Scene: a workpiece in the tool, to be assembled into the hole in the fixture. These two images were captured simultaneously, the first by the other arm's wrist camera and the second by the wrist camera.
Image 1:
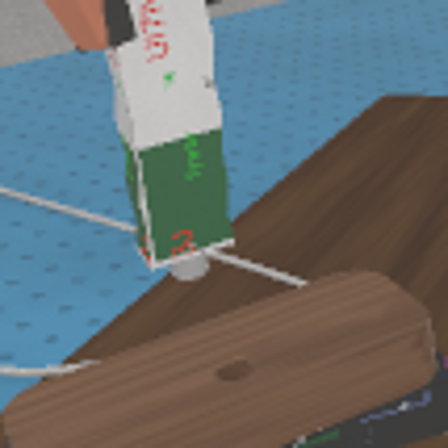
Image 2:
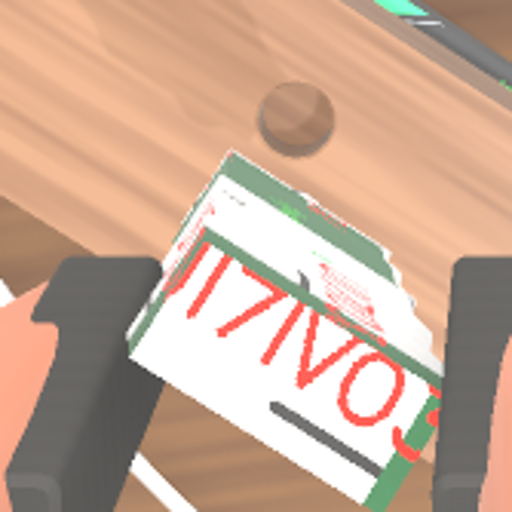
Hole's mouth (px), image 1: [234, 369]
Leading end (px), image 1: [189, 268]
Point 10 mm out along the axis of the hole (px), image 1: [225, 329]
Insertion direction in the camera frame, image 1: [0.14, 0.88, 0.45]
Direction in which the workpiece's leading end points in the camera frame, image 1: [0.02, 0.81, 0.59]
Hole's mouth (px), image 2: [295, 121]
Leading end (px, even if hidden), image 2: [287, 230]
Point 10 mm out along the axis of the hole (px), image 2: [288, 144]
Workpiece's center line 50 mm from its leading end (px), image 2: [290, 311]
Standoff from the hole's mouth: 24.5 mm
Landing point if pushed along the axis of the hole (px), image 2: [304, 164]
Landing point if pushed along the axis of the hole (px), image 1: [213, 368]
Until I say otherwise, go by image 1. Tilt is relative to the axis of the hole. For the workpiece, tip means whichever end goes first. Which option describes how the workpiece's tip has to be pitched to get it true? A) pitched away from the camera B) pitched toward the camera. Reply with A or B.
B
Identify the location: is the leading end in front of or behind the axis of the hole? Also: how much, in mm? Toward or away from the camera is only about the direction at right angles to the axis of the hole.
Behind, 2.5 mm
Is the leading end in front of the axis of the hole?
No
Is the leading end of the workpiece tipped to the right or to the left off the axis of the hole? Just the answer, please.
Left
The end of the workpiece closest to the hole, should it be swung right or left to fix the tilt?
It should be swung right.
